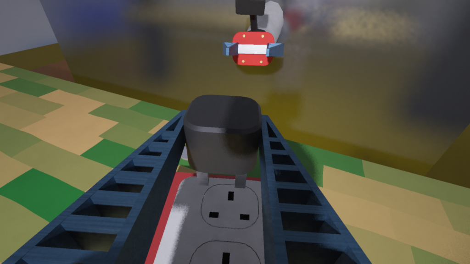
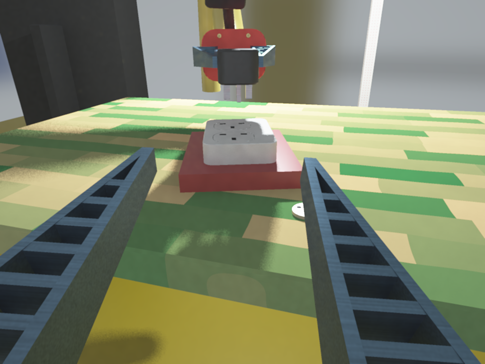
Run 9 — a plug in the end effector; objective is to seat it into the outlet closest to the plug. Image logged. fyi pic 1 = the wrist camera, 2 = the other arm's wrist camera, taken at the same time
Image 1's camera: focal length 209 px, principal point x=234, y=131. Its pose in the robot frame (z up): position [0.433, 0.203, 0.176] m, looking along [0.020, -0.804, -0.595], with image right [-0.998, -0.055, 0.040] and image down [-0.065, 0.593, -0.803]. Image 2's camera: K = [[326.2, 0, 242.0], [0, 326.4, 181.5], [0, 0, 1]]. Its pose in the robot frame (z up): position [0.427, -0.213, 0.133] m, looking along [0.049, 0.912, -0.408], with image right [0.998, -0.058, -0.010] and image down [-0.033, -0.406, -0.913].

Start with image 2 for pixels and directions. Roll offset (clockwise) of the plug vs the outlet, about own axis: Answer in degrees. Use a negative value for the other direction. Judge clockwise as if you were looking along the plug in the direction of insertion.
0
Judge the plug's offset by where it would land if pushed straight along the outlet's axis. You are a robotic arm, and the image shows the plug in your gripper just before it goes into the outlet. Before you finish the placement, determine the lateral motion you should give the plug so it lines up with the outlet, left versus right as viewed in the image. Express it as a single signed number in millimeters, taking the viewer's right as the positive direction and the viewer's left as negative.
-5 mm
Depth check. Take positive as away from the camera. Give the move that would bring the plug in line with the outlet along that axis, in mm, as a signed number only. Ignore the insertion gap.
-2
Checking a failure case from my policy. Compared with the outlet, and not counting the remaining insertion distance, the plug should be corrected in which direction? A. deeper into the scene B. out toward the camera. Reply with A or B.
B
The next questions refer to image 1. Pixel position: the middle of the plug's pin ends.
x=223, y=172
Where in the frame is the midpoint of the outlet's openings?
x=230, y=204
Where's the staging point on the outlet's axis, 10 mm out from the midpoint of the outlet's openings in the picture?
x=230, y=196
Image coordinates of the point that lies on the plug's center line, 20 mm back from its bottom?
x=223, y=149
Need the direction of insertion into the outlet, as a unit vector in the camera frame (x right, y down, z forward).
[-0.04, 0.80, 0.59]
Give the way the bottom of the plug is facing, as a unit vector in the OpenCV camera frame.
[-0.04, 0.80, 0.59]
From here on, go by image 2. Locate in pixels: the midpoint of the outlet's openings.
x=233, y=136
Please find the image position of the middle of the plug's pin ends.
x=238, y=100
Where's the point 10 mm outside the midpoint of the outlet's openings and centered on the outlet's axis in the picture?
x=233, y=127
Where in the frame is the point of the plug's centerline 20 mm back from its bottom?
x=238, y=79
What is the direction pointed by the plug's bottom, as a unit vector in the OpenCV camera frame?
[0.01, 0.91, 0.41]
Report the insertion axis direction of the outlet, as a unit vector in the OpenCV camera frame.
[0.01, 0.91, 0.41]
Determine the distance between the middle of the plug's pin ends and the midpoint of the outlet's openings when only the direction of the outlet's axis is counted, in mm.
36
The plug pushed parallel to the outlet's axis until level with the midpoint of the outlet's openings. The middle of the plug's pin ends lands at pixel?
x=238, y=136
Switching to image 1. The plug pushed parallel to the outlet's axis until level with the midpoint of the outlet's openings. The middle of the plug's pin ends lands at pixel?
x=222, y=205
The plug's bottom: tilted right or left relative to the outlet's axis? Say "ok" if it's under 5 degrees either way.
ok
